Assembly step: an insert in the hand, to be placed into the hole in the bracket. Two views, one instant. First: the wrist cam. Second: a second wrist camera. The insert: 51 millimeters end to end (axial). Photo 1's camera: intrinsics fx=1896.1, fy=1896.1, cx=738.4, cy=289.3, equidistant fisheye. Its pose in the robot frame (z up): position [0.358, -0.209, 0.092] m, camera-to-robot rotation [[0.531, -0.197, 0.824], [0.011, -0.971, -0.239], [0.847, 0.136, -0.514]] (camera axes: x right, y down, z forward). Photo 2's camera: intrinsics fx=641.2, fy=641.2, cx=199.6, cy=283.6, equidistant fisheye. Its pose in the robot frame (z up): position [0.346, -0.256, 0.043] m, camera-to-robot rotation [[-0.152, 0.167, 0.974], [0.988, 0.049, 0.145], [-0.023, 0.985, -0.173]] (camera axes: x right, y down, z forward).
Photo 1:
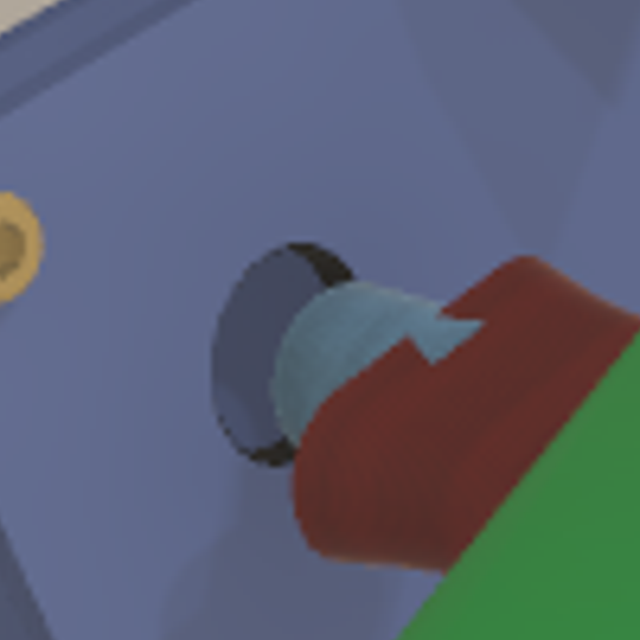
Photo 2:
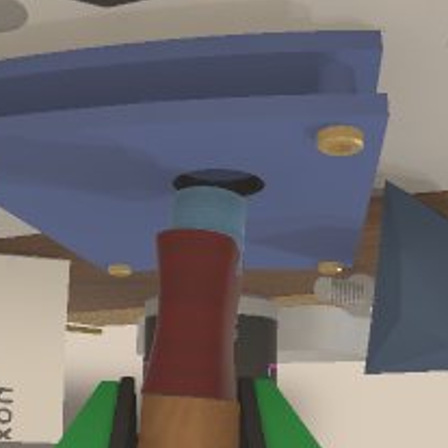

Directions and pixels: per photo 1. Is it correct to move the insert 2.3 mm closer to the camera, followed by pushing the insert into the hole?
No. Tilt the insert's rear end 5° up in the image, pivoting on its tip. Then make that move, and guide it straight in.
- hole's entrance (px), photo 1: x=292, y=355
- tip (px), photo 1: x=338, y=369
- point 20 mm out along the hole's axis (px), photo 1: x=552, y=413
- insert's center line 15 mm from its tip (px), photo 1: x=521, y=433
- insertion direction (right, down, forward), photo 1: [-0.85, -0.14, 0.51]
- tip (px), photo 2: x=208, y=199
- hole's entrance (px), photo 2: x=218, y=184
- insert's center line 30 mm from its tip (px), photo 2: x=192, y=400
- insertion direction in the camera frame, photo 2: [0.02, -0.98, 0.17]
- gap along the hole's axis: 1.8 mm
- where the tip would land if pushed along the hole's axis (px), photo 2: x=208, y=188
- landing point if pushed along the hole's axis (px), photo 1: x=317, y=365
